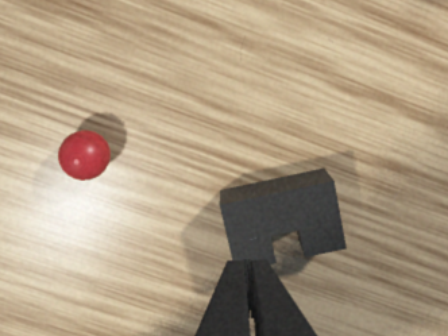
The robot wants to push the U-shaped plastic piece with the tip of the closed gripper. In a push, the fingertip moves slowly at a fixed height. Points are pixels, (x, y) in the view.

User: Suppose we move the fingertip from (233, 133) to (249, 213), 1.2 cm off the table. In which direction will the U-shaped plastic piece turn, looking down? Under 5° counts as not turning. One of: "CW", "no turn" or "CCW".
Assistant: CCW
